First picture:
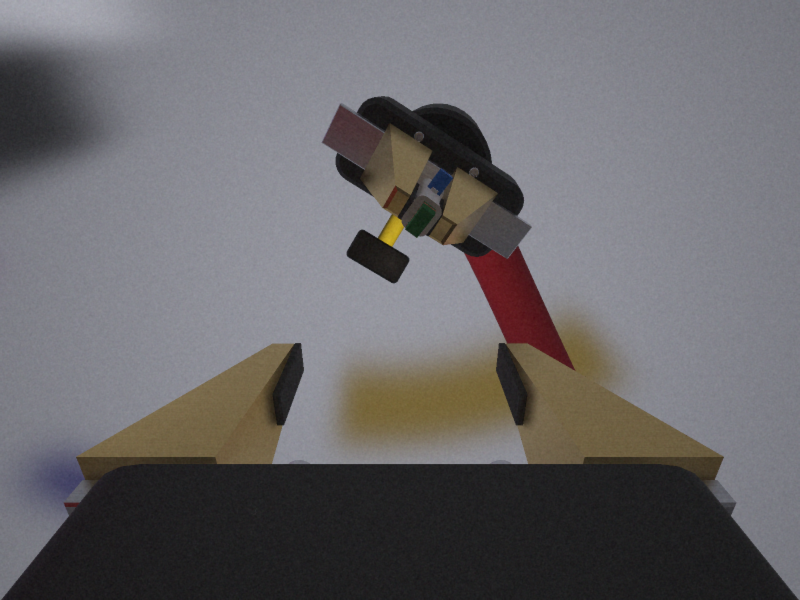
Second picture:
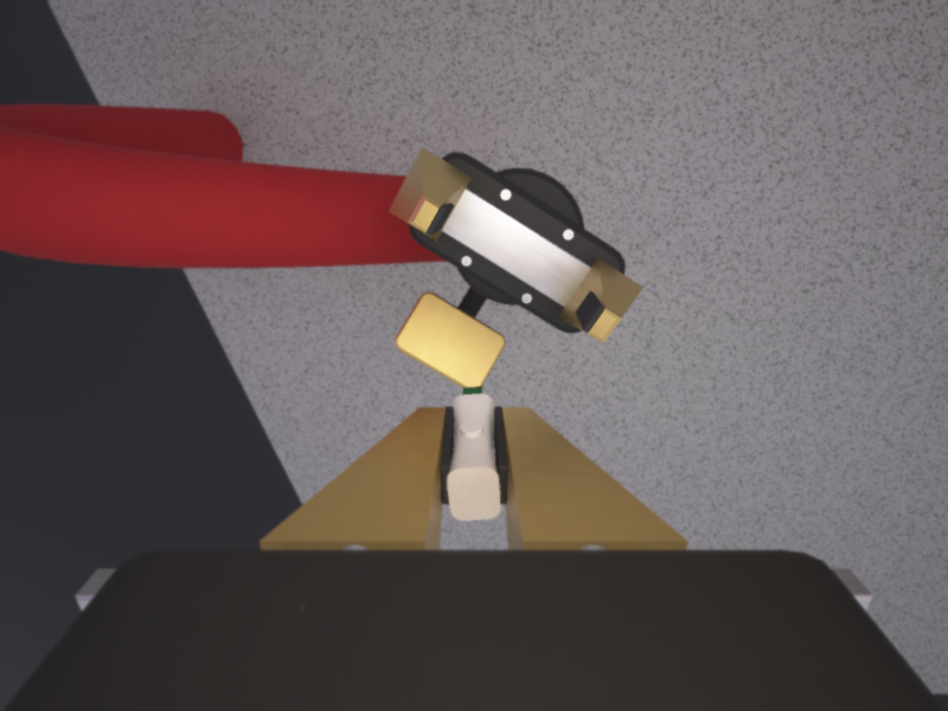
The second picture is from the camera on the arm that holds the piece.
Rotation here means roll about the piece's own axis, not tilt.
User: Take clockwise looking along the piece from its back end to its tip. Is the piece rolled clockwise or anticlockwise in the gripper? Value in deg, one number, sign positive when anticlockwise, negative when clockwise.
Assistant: 5
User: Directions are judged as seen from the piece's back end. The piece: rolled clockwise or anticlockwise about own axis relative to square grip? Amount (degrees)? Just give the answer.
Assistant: anticlockwise, 5°
